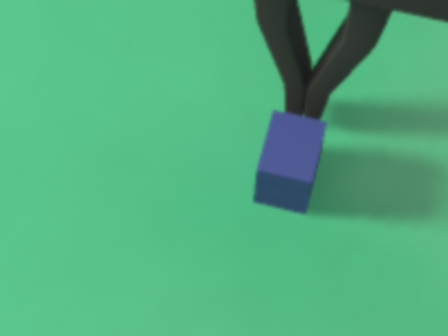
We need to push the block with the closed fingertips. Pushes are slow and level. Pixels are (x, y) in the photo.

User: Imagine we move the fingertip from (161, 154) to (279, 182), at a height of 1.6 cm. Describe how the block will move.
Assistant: It slides, and turns counterclockwise by about 40° (seen from above).
